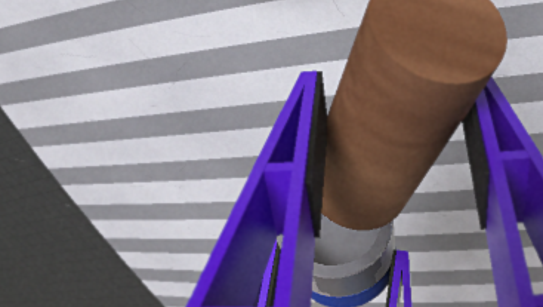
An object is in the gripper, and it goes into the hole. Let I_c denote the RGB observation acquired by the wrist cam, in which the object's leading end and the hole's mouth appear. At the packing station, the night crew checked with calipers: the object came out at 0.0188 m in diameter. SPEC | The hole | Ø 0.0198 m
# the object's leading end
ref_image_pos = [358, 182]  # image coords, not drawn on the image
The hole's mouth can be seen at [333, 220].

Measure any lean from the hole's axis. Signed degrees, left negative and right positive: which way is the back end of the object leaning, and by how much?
+17°

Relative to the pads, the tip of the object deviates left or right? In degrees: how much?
Left, 17°

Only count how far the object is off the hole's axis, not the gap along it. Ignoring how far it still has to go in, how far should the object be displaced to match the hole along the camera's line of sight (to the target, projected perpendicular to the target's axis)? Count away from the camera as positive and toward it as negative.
+3 mm

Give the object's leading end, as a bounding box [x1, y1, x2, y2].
[307, 137, 408, 230]

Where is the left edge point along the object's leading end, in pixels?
[308, 187]

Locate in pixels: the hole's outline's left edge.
[287, 230]

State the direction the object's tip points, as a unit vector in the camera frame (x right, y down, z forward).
[-0.26, 0.55, 0.80]

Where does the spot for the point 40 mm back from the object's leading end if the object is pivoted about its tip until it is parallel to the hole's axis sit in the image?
[337, 52]
